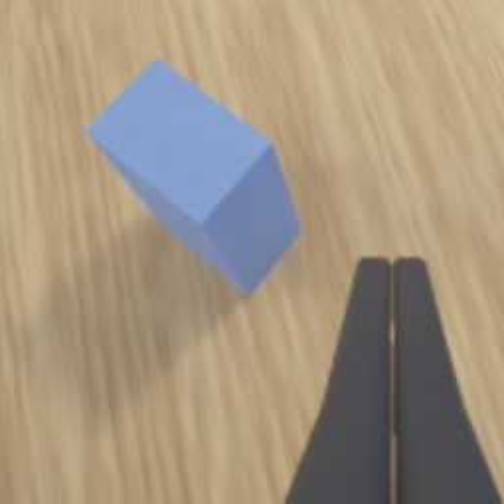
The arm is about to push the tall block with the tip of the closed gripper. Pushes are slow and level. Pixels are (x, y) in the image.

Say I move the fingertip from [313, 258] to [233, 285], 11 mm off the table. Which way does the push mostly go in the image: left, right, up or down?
left

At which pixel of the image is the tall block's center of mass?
[207, 187]

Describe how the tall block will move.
It slides, and turns clockwise by about 25° (seen from above).
